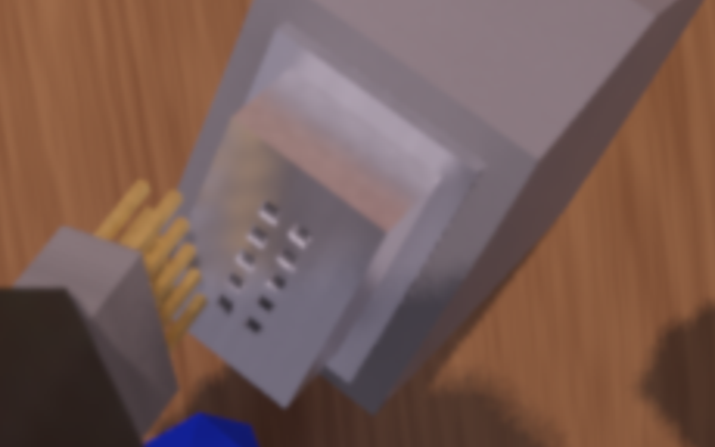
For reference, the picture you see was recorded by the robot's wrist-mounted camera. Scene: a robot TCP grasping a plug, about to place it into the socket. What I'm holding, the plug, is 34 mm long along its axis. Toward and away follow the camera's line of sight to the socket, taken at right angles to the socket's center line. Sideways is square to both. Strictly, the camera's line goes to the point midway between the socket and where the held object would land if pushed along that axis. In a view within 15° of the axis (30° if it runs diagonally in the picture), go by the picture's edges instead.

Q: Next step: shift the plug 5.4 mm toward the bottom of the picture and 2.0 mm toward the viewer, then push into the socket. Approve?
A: No. Tilt the plug's back end 10° toward the top of the picture and 8° toward the viewer, pivoting on its leading end. Turn it 23° clockwise, as seen from its back end. Then make that move, and guide it straight in.
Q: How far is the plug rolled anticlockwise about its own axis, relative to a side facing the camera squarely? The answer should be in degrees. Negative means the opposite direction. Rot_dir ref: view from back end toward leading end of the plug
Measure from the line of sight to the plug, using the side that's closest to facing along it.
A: +33
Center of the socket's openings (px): (261, 271)
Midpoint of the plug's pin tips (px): (174, 243)
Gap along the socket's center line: 2.3 mm
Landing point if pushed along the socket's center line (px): (193, 225)
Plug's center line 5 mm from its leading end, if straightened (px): (129, 282)
